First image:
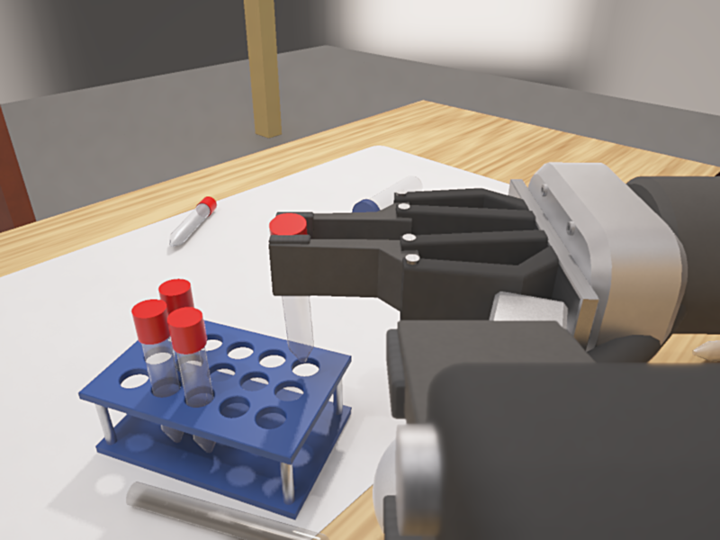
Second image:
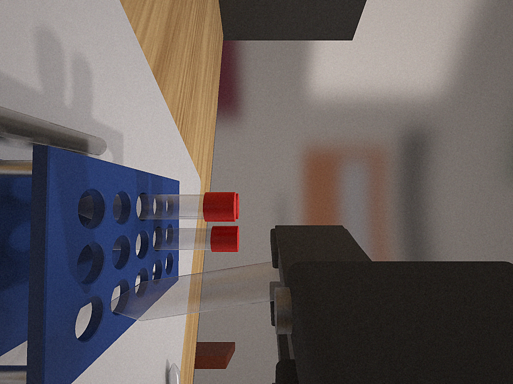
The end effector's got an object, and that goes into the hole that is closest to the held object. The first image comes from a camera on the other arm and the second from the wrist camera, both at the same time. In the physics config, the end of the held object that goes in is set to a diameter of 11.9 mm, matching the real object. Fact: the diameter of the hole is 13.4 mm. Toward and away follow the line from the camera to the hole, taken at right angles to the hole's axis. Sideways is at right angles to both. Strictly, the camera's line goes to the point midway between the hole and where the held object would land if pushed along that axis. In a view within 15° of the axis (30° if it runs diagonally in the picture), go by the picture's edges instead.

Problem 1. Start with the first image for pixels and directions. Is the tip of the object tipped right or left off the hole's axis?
Right
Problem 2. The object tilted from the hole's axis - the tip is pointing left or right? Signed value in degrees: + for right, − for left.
2
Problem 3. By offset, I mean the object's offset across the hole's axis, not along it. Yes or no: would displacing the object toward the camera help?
No
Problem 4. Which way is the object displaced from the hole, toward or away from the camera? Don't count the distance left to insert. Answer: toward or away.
toward
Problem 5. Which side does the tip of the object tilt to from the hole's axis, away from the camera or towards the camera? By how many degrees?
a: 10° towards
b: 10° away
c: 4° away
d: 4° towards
b
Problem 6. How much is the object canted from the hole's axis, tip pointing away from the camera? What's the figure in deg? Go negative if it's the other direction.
10
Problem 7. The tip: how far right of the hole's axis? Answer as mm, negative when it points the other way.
-1
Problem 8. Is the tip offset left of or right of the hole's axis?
Left
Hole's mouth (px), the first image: (305, 366)
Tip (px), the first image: (302, 360)
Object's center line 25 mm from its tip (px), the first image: (298, 323)
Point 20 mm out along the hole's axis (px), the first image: (303, 333)
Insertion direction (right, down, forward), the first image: [-0.01, 0.86, 0.52]
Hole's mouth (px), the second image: (91, 317)
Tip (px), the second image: (111, 305)
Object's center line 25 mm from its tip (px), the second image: (186, 294)
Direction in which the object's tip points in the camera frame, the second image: [-0.99, 0.17, 0.03]
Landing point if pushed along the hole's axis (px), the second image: (89, 305)
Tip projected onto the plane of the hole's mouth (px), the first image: (303, 372)
